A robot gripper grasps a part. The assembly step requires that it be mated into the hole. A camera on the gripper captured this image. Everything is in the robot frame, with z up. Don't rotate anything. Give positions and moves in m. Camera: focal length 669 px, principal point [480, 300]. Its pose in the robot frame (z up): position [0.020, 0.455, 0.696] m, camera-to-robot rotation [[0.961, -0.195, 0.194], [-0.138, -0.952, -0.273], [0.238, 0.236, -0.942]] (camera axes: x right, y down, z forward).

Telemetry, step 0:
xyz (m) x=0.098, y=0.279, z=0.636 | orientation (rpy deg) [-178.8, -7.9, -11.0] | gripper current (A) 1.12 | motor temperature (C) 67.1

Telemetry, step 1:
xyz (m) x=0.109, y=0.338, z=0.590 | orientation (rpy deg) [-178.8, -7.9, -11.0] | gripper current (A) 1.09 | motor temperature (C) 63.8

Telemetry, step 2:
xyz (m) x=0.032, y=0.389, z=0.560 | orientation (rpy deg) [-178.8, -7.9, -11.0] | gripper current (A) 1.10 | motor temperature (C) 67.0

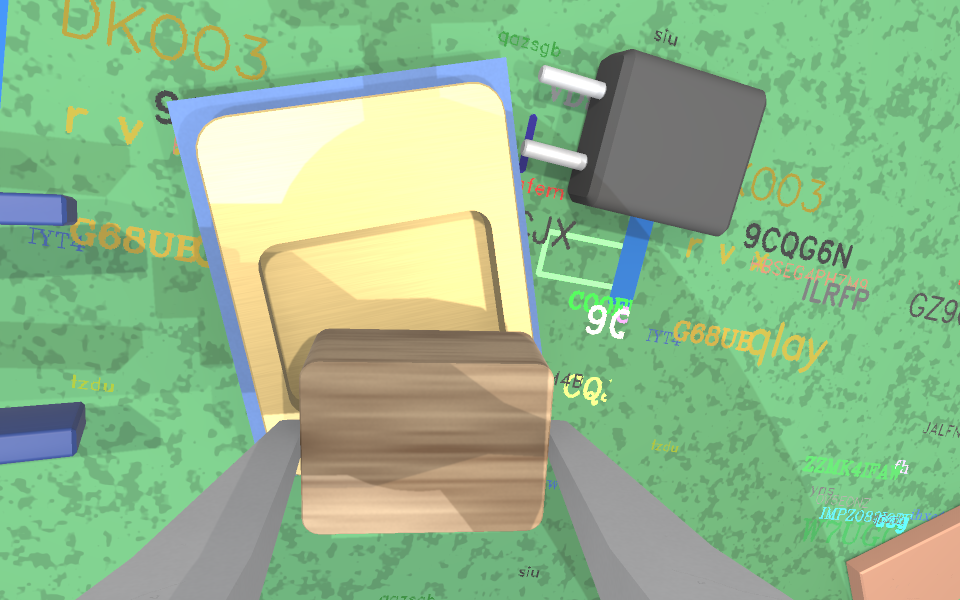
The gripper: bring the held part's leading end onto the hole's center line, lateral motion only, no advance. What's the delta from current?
x=-0.003, y=0.023, z=0.000
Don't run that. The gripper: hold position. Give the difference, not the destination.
x=0.000, y=0.000, z=0.000
